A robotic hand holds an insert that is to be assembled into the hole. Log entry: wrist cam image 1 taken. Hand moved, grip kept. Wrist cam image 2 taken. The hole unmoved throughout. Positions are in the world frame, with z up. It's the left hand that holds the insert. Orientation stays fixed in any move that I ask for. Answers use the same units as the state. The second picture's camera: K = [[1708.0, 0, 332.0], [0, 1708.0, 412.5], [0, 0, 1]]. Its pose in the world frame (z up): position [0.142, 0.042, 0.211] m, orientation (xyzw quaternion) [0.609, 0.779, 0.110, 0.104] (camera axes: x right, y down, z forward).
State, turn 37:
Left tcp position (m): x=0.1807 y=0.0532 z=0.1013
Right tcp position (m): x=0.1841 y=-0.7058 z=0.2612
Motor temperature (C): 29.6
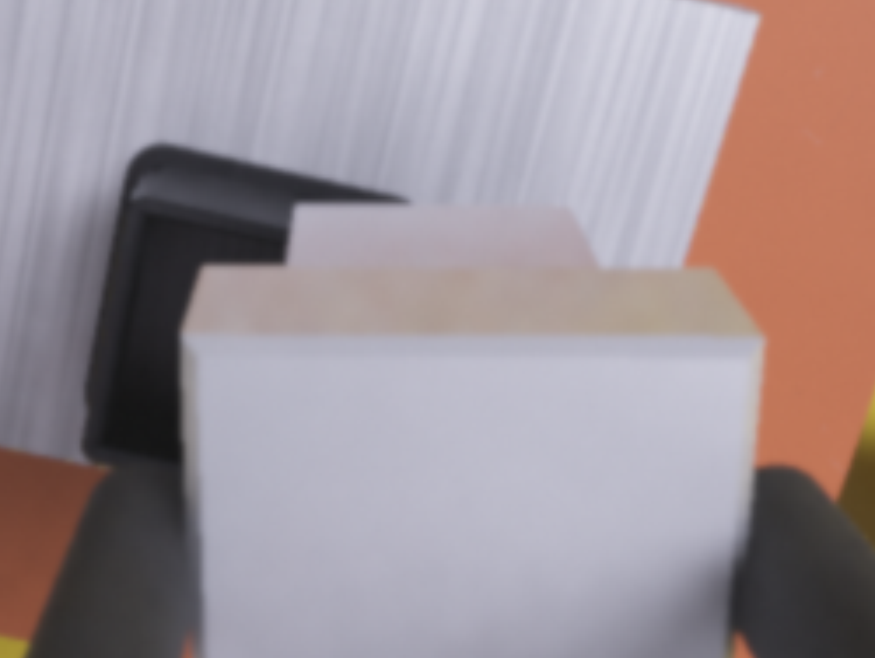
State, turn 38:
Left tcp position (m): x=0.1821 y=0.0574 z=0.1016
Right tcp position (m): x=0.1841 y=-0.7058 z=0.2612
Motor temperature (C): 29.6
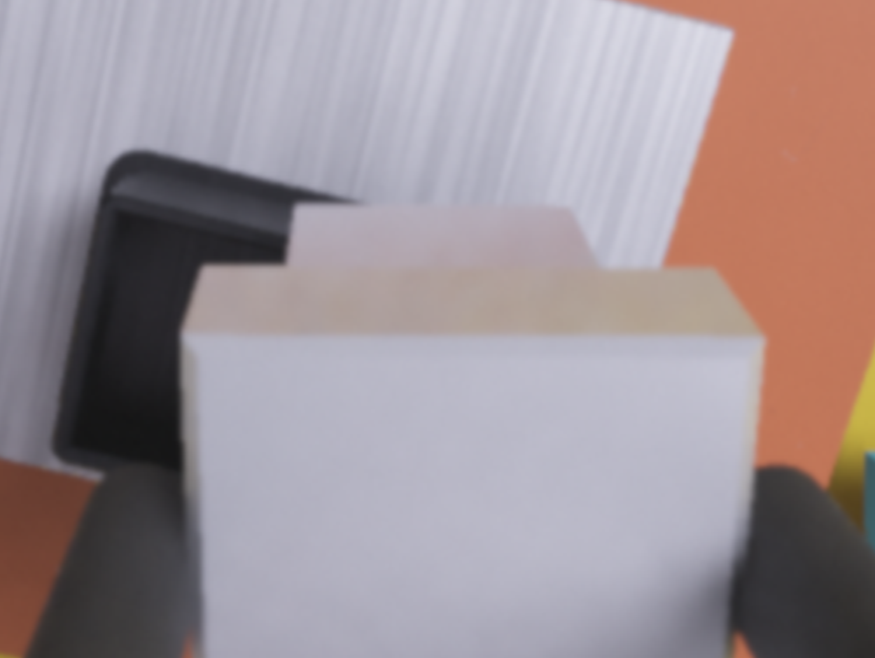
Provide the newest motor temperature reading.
29.6 C
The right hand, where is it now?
x=0.1841 y=-0.7058 z=0.2612
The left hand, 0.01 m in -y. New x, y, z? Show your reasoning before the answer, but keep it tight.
Now at x=0.1821 y=0.0574 z=0.1016
Move by x=0.0000 y=-0.0100 z=0.0000
x: 0.1821 + 0.0000 = 0.1821
y: 0.0574 - 0.0100 = 0.0474
z: 0.1016 + 0.0000 = 0.1016
Final answer: x=0.1821 y=0.0474 z=0.1016
